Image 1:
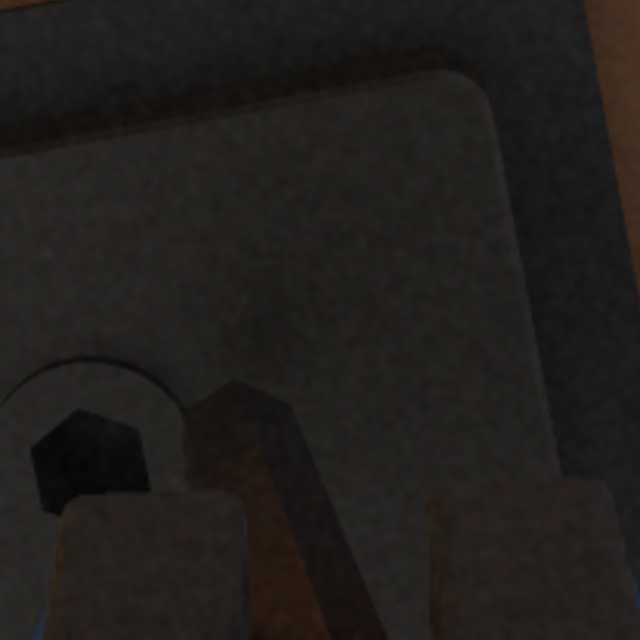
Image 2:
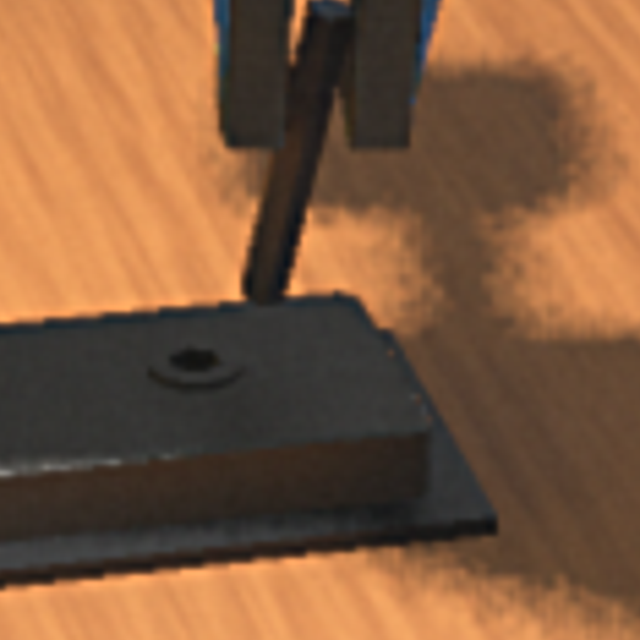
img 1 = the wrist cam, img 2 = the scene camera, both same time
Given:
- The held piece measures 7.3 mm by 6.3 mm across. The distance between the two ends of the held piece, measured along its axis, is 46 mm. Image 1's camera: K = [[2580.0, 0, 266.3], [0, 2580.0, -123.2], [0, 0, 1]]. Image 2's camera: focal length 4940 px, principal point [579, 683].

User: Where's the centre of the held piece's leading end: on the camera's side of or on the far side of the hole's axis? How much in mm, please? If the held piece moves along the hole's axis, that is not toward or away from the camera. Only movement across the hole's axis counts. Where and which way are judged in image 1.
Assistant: Camera's side, 7 mm

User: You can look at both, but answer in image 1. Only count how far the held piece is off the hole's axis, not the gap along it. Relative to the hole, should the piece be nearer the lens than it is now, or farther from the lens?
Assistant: Farther

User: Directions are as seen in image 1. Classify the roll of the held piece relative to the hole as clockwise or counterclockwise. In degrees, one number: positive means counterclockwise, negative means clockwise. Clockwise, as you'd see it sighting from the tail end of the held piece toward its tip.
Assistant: -9

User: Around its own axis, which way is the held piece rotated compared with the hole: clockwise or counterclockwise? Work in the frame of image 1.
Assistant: Clockwise

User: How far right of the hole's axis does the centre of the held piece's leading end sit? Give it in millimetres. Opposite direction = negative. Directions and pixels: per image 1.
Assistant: 8

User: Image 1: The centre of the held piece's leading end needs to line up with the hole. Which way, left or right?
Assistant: Left

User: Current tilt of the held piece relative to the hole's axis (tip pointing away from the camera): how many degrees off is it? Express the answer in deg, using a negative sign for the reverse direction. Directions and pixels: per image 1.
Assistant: -2

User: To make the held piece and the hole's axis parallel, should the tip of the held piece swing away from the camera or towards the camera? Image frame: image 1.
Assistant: Away
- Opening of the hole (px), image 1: [90, 470]
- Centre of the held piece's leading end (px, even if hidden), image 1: [235, 435]
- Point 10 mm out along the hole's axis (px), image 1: [70, 523]
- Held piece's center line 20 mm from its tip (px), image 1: [288, 586]
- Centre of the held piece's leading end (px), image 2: [261, 295]
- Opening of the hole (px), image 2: [195, 360]
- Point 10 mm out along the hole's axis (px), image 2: [195, 295]
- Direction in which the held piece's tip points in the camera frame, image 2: [-0.24, 0.79, 0.56]
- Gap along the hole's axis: 8 mm
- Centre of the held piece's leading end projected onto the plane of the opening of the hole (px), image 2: [261, 344]
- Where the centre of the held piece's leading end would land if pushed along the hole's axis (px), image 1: [243, 397]
